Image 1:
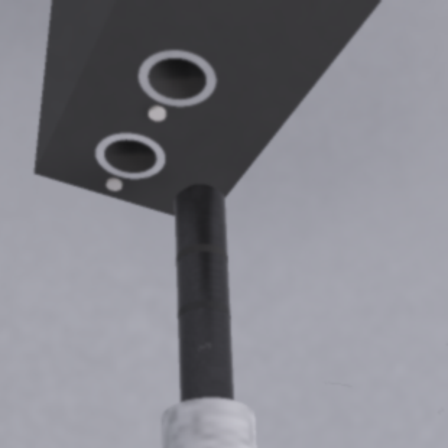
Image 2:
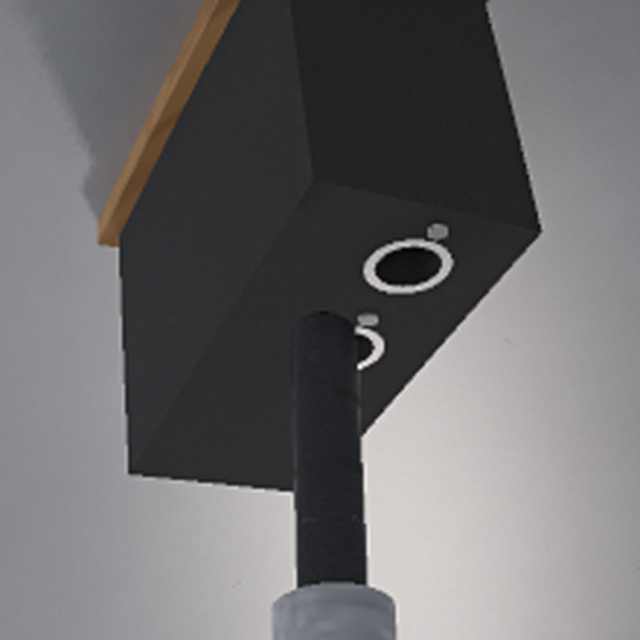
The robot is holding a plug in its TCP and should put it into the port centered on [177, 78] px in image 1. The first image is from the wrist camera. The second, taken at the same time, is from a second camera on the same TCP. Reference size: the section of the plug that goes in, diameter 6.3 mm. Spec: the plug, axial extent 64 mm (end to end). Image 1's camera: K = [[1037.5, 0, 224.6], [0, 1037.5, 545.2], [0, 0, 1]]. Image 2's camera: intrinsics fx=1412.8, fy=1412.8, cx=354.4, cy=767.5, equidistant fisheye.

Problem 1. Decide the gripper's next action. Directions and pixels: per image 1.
Swing the plug's rear end 4° left, pivoting on its tip. Shift the plug 3.4 mm left and 13.1 mm towards the camera. Then guide it straight in.
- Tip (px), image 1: [199, 195]
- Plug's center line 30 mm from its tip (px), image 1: [207, 418]
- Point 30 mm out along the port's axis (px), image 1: [163, 315]
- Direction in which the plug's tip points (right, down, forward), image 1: [-0.04, -0.96, 0.29]
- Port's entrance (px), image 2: [343, 349]
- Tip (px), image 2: [323, 324]
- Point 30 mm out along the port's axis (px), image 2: [376, 604]
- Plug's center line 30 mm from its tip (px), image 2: [333, 608]
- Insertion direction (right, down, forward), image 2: [-0.11, -0.95, 0.29]
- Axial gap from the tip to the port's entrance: 5.7 mm
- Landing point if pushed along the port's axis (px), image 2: [317, 278]
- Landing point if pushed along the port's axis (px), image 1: [201, 155]
